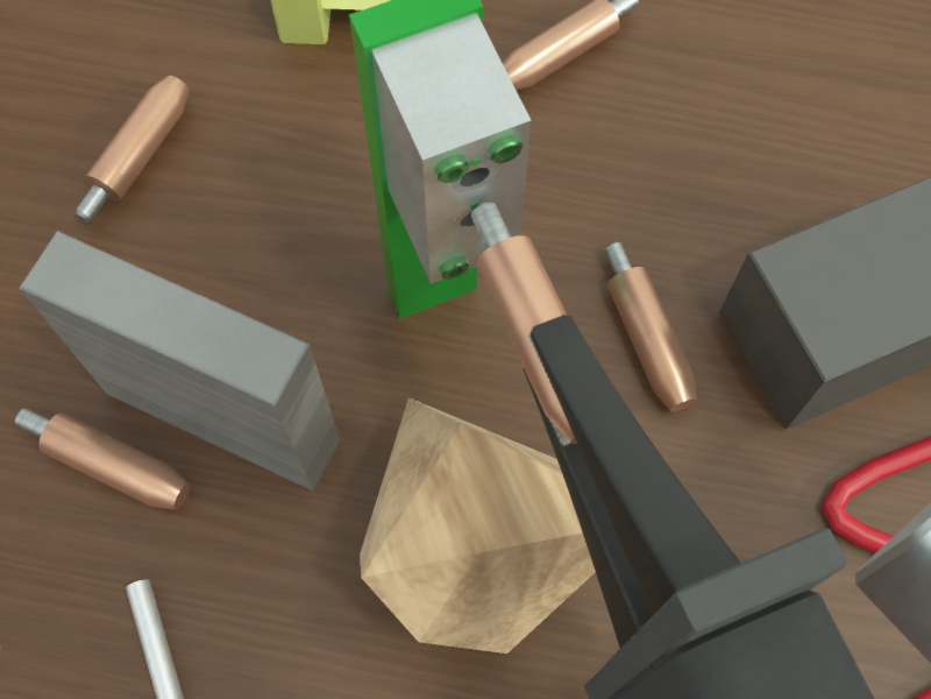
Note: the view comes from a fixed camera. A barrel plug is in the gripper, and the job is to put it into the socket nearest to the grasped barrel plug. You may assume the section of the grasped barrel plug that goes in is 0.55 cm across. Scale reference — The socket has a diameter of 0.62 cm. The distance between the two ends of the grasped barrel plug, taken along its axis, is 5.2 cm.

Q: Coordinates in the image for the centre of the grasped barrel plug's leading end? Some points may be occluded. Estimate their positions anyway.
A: [481, 207]

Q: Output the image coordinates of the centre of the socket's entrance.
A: [474, 218]

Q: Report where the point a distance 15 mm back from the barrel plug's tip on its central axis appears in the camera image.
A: [511, 269]

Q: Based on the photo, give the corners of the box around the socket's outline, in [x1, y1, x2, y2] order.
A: [460, 209, 487, 226]

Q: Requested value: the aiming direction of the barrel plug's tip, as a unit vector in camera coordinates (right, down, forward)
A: [-0.39, -0.86, 0.33]

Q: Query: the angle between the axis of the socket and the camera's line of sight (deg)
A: 65

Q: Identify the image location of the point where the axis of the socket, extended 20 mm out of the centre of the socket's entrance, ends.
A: [512, 300]

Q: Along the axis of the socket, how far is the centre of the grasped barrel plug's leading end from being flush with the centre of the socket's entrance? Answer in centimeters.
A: 0.1 cm

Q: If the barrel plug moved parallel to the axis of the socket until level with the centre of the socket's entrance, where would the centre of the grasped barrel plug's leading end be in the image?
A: [480, 204]

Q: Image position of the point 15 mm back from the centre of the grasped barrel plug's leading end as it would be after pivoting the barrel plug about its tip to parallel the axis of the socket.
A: [511, 269]

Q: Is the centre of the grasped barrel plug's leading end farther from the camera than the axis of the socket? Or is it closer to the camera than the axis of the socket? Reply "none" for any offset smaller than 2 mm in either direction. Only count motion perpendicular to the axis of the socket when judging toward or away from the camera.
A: closer

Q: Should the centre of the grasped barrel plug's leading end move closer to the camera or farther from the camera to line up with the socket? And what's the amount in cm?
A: 0.5 cm farther
